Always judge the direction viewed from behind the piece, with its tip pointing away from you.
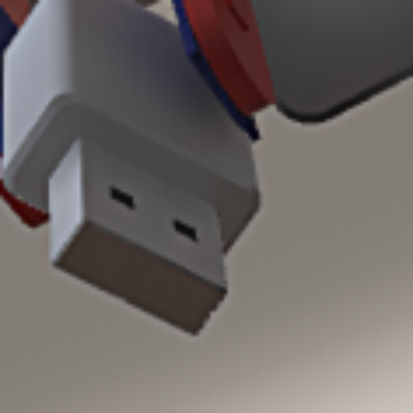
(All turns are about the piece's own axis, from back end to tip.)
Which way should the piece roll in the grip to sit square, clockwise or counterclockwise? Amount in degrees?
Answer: 28° counterclockwise
